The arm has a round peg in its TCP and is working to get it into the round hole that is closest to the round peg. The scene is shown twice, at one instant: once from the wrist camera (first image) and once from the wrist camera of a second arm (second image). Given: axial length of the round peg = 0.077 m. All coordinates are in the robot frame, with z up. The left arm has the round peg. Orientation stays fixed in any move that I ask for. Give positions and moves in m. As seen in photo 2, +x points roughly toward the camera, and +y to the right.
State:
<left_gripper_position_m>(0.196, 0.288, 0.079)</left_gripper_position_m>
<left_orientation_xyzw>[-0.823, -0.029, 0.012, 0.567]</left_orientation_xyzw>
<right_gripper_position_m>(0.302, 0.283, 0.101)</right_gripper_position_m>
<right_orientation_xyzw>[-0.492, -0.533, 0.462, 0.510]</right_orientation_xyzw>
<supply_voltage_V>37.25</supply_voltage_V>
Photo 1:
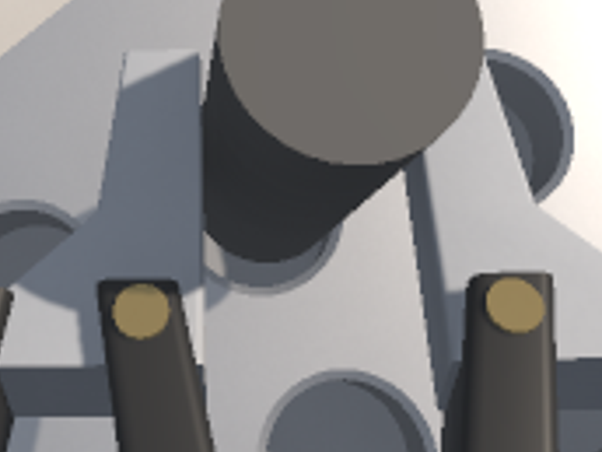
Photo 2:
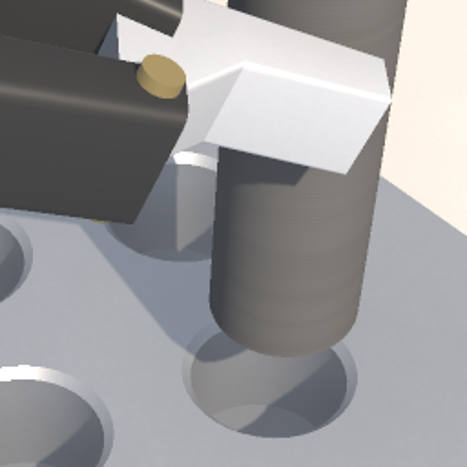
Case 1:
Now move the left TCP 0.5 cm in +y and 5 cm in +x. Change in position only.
(0.050, 0.005, 0.000)
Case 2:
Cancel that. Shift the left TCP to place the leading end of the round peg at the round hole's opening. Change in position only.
(0.000, -0.001, -0.014)
